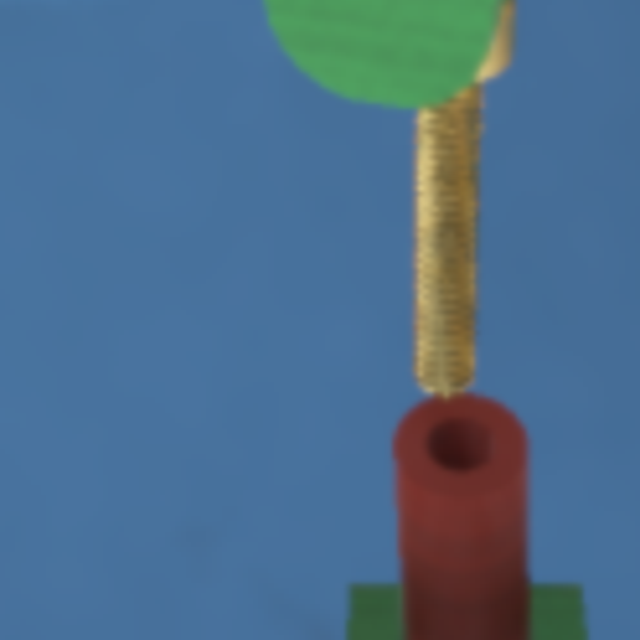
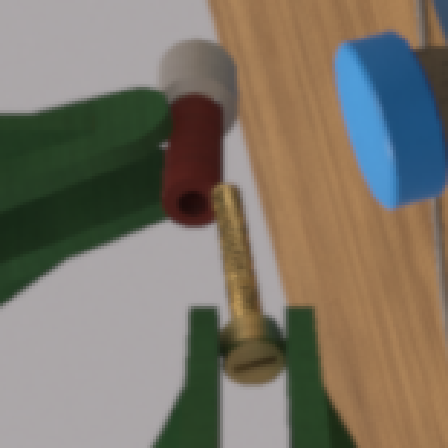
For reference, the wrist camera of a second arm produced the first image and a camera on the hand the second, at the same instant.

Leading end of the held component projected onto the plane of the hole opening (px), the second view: (226, 190)
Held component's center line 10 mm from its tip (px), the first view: (447, 206)
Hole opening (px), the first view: (460, 444)
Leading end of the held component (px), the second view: (226, 193)
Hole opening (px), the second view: (193, 203)
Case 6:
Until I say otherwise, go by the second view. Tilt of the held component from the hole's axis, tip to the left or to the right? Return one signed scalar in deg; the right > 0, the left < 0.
-6
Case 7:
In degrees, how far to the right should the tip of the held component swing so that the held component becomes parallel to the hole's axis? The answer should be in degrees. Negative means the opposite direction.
6
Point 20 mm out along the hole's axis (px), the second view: (188, 357)
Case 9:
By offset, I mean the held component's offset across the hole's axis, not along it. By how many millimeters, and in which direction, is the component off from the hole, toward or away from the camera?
2 mm toward the camera
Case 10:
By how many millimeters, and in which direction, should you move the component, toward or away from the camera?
2 mm away from the camera
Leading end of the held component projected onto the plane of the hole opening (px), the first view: (444, 383)
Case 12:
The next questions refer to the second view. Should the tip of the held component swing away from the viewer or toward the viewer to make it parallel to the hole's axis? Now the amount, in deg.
0°
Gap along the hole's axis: 0 mm
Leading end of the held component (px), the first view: (444, 376)
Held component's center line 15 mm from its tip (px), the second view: (245, 305)
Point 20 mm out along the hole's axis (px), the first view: (450, 116)
